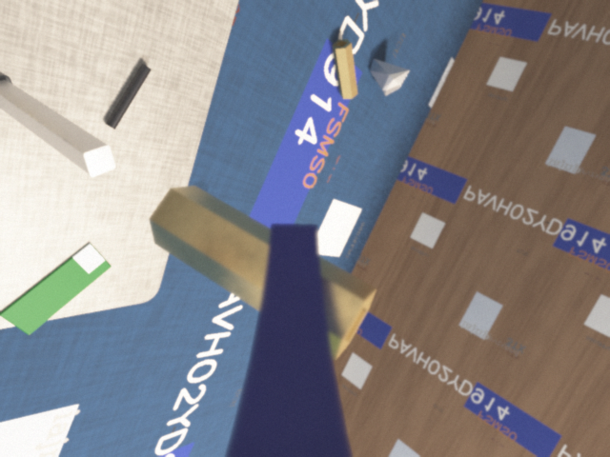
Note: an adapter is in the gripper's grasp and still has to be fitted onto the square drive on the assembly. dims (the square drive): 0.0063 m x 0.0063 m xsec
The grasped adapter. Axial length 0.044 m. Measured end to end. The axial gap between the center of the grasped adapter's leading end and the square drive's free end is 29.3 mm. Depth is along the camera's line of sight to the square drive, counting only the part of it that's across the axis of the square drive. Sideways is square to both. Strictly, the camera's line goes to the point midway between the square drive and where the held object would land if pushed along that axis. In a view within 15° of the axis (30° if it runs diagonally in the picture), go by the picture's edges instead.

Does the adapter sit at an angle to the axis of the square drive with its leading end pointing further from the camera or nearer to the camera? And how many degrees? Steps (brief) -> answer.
Leading end at (173, 213)
30 mm back along its center line: (292, 285)
If it were straight, that would be at (274, 283)
The difference has a component of 19.2 px further from the camera
At about 2.77 px/mm, that's 19.2 / 2.77 = 6.9 mm
Its back end leans asin(6.9 / 30) = 13° that way, so its leading end points nearer to the camera
Answer: 13 degrees nearer
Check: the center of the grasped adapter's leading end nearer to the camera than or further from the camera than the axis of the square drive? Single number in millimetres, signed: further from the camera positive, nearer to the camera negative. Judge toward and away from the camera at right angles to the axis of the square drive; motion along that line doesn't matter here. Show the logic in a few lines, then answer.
Leading end at (173, 213), square drive at (100, 161)
Gap along the axis ≈ 29.3 mm
Pushed straight on, it lands at (104, 165)
Its miss has a component of 5.6 px further from the camera
Scale that way ≈ 3.8 px/mm
Offset = 5.6 / 3.8 = 1.5 mm
Answer: 1.5
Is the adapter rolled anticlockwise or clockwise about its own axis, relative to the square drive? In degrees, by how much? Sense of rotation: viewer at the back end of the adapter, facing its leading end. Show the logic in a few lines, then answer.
Across its leading end, its midline runs from (154, 241) to (192, 186)
Matched to the square drive, that would run from (148, 230) to (196, 197)
So it's rolled about 34° anticlockwise
Answer: 34 degrees anticlockwise
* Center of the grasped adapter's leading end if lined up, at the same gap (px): (170, 209)
